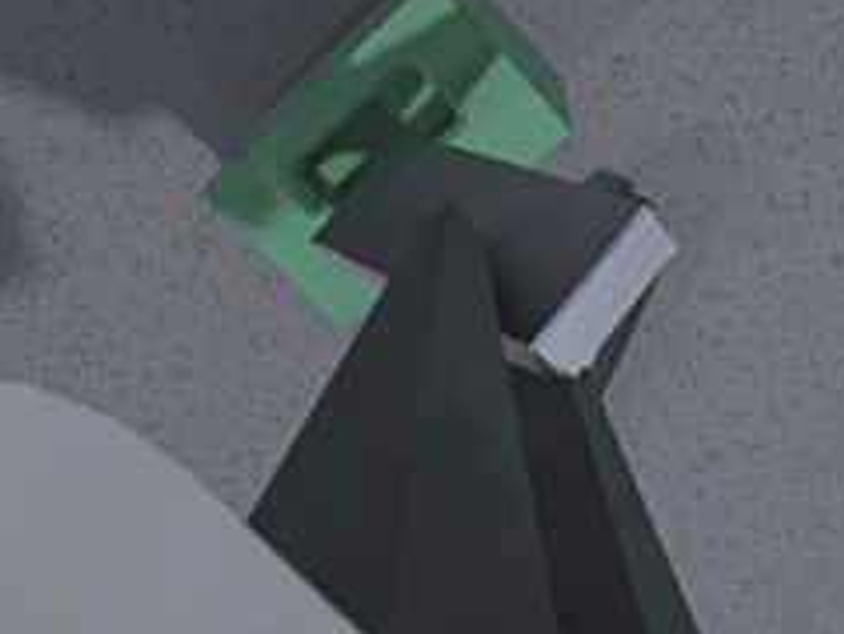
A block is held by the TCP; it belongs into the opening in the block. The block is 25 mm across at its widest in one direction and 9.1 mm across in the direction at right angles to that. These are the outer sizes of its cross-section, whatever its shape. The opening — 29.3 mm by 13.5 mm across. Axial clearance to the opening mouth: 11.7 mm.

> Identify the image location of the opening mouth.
(376, 146)
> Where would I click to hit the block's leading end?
(372, 201)
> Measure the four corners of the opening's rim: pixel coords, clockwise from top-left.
(291, 172), (409, 63), (463, 119), (344, 225)
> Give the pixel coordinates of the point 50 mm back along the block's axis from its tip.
(549, 272)
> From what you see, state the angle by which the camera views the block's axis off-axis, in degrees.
31 degrees
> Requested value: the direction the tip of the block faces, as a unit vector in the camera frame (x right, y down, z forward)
[-0.57, -0.25, 0.78]
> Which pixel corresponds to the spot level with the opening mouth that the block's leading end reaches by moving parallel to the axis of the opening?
(379, 180)
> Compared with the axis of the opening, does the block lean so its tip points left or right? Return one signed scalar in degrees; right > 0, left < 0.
-31
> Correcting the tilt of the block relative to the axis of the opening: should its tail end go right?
No
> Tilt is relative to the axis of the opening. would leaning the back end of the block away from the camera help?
yes
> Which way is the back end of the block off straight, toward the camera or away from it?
Toward the camera, by 17°.
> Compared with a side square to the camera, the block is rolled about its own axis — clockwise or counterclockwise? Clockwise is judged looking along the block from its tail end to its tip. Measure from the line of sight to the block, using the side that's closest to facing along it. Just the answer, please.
Clockwise
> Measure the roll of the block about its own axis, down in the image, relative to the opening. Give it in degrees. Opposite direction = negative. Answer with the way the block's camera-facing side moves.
-3
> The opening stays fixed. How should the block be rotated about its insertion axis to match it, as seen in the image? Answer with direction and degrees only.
counterclockwise 3 degrees
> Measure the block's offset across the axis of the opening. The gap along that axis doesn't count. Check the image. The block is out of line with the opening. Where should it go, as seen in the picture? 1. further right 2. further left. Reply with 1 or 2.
2
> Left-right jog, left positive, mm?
2 mm
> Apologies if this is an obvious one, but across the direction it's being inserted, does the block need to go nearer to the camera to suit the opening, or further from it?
nearer
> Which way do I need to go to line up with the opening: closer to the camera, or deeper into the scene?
Closer to the camera.
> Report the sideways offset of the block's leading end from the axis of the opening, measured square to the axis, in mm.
6 mm
